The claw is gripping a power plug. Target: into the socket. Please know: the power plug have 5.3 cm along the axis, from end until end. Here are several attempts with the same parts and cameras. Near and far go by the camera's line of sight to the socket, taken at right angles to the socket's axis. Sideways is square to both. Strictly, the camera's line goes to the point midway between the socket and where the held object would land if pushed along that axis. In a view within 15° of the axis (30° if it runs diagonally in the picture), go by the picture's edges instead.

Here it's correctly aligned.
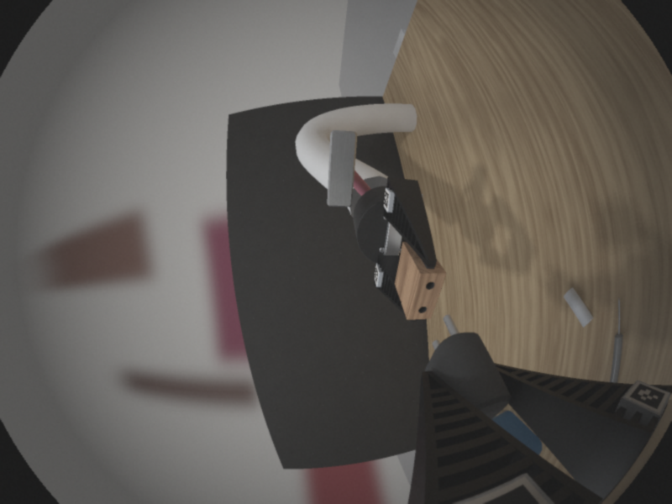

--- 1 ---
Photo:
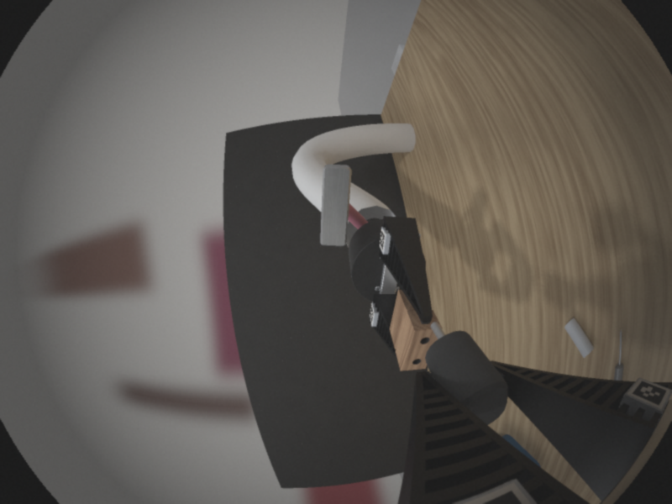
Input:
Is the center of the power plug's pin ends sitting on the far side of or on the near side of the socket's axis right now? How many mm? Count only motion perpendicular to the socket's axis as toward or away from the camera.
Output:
Near side, 12.5 mm

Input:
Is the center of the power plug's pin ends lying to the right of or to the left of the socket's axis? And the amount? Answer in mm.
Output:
Right, 12.5 mm

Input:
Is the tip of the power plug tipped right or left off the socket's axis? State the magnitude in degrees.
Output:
Left, 4°

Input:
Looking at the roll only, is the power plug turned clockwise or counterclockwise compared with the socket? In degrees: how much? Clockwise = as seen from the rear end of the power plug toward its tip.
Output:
Counterclockwise, 30°

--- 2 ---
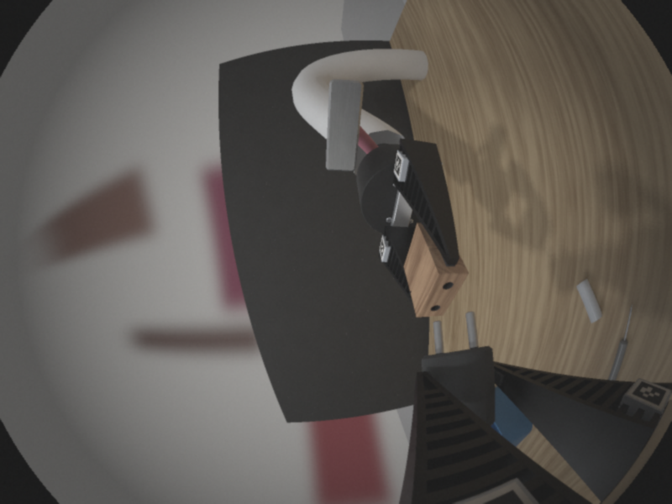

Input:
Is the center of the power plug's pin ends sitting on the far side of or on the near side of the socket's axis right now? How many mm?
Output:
Near side, 3.4 mm

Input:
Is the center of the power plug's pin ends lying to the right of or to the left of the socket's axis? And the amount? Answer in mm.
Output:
Right, 2.4 mm

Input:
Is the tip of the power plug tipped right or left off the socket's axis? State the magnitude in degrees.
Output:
Right, 11°

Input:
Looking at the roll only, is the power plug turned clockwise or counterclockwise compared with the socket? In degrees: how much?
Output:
Clockwise, 29°

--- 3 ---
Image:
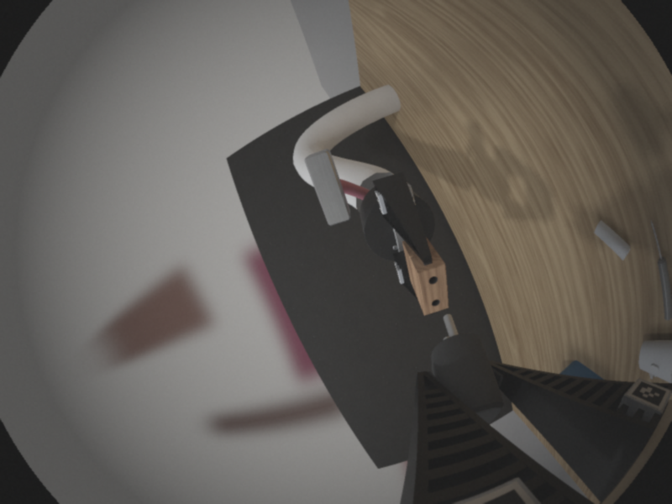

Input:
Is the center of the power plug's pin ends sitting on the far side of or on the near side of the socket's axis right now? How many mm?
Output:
Far side, 0.2 mm

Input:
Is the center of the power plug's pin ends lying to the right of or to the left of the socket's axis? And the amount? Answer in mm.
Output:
Left, 2.3 mm

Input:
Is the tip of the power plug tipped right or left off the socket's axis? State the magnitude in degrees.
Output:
Right, 4°

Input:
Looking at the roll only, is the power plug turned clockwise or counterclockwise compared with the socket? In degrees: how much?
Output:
Clockwise, 1°

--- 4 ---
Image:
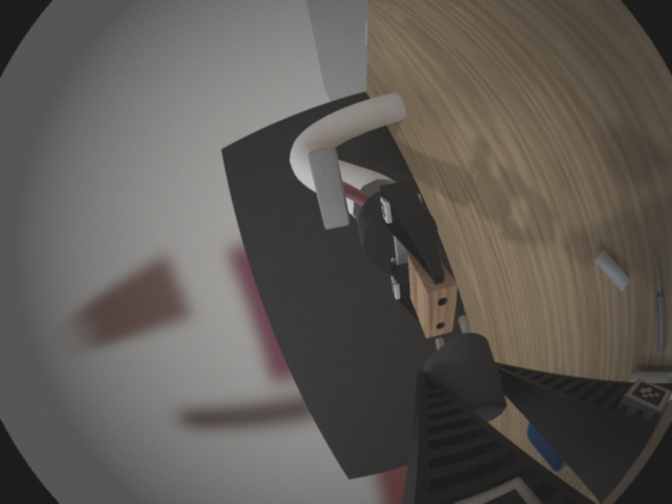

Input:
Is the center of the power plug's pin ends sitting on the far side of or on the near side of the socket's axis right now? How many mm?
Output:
Far side, 2.0 mm

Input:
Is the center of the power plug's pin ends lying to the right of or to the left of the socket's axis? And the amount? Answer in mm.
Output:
Right, 0.6 mm

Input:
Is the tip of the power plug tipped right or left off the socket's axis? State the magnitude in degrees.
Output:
Right, 9°

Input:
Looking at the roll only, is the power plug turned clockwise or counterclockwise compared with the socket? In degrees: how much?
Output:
Clockwise, 37°

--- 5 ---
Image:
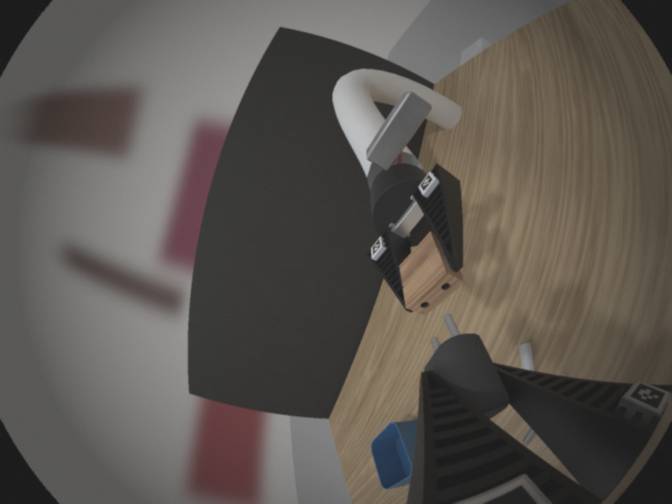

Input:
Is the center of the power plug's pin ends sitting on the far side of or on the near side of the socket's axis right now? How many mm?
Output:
Near side, 5.1 mm

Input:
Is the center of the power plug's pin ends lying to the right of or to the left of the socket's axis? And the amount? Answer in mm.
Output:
Left, 1.4 mm

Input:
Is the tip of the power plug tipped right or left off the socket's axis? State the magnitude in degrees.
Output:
Left, 9°

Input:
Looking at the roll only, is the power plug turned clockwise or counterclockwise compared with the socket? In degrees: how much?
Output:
Counterclockwise, 24°

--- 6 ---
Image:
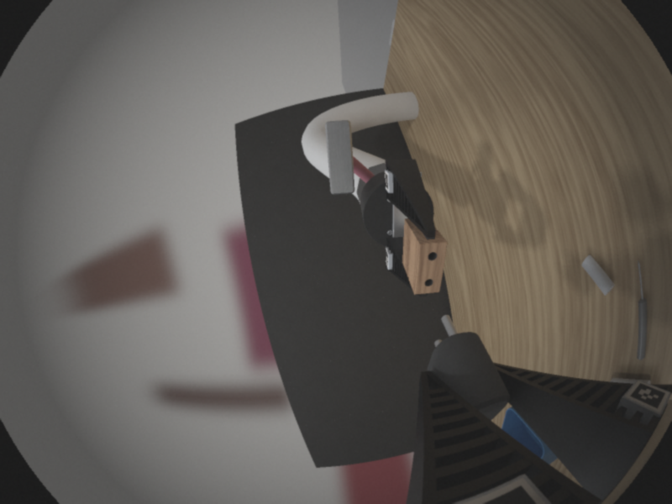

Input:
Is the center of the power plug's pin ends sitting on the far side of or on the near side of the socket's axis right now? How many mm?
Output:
Far side, 12.9 mm

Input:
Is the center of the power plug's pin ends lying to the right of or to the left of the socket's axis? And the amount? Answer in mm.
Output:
Left, 8.5 mm

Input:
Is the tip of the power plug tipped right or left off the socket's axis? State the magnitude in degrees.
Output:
Left, 2°

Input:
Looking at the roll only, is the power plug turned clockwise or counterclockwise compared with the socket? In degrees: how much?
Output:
0°

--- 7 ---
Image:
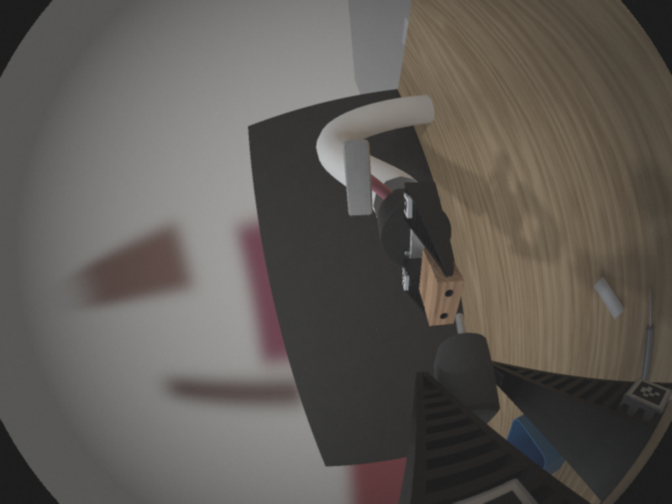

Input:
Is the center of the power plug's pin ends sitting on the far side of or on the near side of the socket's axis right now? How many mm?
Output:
Near side, 5.7 mm

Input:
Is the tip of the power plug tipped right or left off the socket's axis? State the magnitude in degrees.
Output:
Right, 8°

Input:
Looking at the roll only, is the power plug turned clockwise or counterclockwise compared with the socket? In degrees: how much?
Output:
Counterclockwise, 2°
